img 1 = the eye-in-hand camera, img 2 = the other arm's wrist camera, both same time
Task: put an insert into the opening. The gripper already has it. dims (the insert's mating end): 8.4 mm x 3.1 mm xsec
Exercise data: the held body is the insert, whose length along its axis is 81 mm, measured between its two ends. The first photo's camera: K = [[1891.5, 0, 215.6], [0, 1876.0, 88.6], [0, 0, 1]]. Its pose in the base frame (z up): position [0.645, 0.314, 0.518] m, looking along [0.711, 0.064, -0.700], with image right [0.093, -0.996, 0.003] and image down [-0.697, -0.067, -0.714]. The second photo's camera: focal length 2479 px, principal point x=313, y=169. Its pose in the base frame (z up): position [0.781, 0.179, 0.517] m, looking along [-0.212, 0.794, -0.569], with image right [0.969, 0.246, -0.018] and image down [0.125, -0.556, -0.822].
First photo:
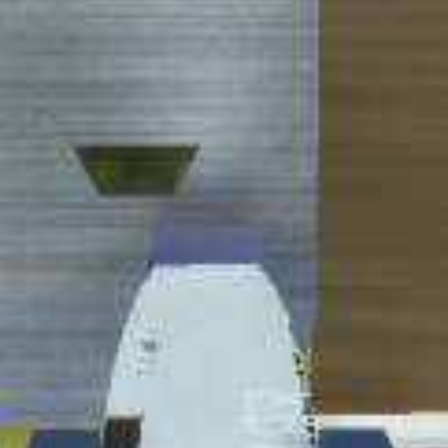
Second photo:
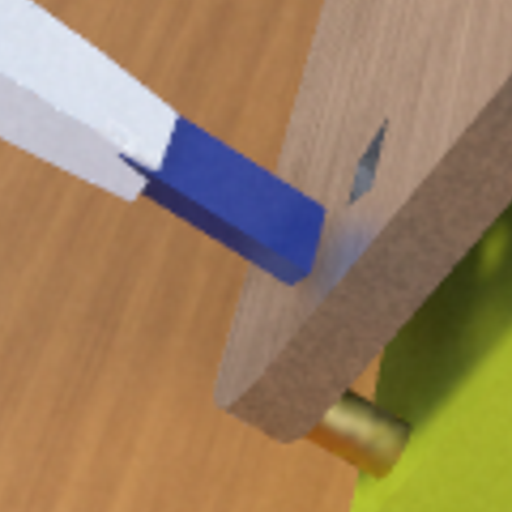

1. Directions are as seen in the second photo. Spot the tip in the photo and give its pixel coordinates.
x=307, y=253
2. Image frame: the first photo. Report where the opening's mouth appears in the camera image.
x=136, y=170
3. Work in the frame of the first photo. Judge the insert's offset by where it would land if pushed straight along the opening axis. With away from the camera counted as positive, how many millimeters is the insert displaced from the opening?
5.4 mm
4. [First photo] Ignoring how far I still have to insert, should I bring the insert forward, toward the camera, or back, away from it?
I should bring it forward.
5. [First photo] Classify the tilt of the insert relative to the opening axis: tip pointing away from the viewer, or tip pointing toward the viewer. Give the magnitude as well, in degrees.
2.1° away
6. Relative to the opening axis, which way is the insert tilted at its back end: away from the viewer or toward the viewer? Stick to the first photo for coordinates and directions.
Toward
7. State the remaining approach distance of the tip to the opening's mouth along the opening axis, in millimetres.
0.8 mm
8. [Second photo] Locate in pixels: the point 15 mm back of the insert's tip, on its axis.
x=141, y=148
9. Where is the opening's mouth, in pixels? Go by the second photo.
x=366, y=167
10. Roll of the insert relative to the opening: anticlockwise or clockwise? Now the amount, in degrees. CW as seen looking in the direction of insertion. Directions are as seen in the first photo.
0.3° anticlockwise
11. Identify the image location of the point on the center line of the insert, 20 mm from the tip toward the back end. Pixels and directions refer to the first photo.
x=207, y=316
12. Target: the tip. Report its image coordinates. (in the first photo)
x=207, y=243
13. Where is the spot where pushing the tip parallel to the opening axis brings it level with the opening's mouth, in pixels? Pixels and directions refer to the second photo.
x=316, y=258
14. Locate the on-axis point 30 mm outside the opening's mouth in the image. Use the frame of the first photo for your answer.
x=119, y=288
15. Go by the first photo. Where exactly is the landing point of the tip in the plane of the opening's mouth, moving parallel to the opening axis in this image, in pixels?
x=207, y=240
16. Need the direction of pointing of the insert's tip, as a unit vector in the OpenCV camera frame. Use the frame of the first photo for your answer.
[-0.01, -0.17, 0.99]
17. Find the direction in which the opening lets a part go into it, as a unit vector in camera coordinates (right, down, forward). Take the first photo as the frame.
[-0.01, -0.20, 0.98]
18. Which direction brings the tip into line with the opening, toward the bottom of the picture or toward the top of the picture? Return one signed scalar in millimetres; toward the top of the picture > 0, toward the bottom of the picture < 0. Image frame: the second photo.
7.9
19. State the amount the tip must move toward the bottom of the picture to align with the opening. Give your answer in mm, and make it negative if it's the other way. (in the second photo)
-7.9
